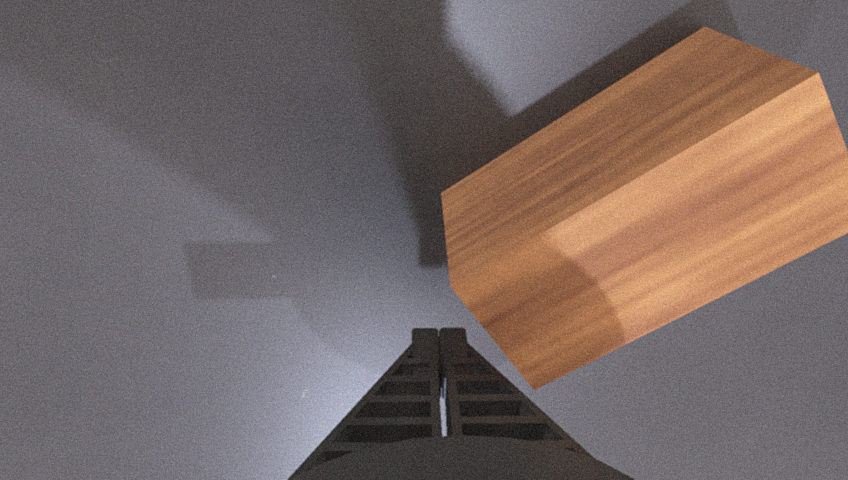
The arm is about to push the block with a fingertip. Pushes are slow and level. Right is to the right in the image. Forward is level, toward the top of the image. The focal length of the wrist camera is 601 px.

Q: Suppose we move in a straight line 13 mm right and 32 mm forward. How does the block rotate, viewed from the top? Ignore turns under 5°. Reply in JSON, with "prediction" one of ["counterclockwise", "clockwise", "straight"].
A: {"prediction": "clockwise"}
